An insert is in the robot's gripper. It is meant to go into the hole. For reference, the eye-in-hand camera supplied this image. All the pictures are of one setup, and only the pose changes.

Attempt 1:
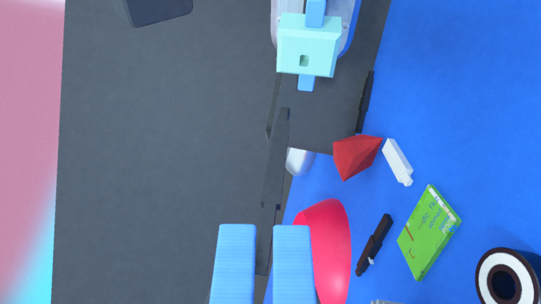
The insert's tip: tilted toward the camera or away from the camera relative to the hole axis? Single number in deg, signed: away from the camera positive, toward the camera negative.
-17
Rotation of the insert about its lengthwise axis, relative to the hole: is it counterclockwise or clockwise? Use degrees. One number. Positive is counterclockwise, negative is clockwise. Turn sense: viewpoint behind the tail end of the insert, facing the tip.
0
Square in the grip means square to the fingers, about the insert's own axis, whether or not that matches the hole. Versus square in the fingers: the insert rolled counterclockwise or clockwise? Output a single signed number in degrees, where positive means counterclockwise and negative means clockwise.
+3
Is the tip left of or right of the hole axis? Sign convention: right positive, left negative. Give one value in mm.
-4.4

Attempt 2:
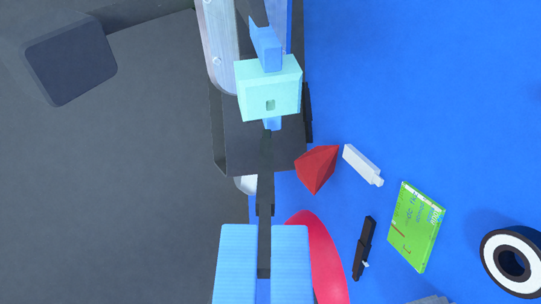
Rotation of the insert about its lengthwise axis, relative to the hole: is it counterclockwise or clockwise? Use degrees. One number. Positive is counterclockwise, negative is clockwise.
-2
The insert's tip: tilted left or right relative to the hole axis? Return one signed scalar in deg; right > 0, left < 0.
+13
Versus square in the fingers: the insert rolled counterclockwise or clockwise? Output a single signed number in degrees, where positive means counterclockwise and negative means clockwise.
0
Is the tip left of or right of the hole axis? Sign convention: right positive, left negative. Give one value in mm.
-5.0
